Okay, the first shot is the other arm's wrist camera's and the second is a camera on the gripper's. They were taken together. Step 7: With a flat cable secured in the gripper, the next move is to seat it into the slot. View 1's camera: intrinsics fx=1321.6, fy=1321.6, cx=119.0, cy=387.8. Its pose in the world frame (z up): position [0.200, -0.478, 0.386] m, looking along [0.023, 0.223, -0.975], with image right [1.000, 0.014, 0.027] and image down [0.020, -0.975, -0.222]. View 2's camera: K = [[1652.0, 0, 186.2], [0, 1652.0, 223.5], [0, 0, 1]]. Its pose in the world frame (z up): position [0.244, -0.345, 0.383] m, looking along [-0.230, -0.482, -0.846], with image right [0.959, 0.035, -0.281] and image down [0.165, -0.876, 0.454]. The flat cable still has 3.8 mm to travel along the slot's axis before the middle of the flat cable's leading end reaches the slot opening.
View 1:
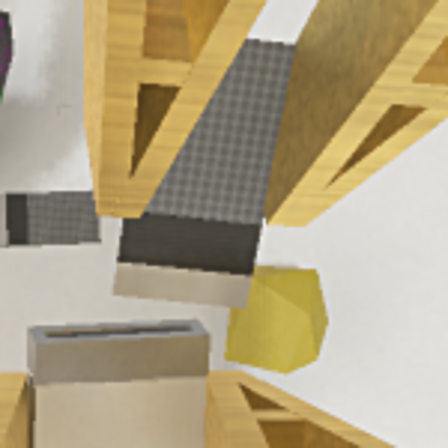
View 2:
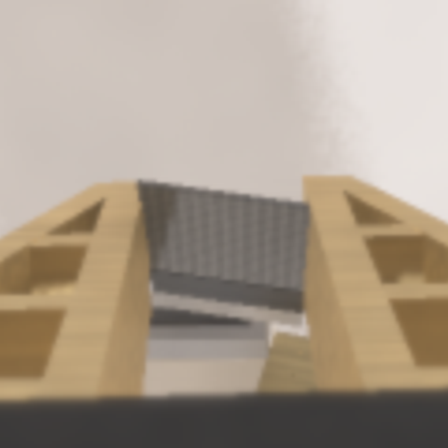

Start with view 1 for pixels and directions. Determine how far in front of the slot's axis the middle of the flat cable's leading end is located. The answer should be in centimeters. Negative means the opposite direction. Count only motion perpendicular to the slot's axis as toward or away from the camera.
-0.03
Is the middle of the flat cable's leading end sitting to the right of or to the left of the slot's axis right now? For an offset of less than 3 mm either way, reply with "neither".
right
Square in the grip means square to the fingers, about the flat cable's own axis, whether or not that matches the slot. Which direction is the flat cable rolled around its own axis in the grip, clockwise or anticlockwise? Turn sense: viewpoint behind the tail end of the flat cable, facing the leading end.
clockwise
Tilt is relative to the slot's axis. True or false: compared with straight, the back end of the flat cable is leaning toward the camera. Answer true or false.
true
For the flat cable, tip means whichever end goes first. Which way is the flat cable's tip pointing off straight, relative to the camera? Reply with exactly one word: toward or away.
away
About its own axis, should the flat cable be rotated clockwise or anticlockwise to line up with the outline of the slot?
anticlockwise
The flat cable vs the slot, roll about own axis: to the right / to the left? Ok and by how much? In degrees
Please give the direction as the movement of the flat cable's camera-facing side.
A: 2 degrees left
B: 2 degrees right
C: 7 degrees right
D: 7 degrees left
D
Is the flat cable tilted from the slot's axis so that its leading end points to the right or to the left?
left
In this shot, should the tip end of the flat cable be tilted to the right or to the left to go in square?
It should be tilted to the right.
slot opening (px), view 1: (118, 330)
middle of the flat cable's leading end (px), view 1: (179, 300)
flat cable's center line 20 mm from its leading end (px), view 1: (209, 128)
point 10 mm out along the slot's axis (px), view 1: (121, 246)
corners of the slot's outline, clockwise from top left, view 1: (45, 331), (186, 324), (191, 330), (48, 337)
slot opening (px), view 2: (170, 315)
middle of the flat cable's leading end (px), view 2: (228, 312)
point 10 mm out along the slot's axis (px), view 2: (156, 274)
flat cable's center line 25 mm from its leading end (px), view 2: (225, 216)
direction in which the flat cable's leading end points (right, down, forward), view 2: [0.03, 0.39, 0.92]
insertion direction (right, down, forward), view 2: [0.13, 0.46, 0.88]
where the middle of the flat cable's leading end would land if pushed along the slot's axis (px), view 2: (232, 326)
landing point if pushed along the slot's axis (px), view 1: (177, 331)
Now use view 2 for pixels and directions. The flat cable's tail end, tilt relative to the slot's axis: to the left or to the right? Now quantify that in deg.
right, 4 degrees
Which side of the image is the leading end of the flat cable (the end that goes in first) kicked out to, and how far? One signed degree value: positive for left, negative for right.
4°
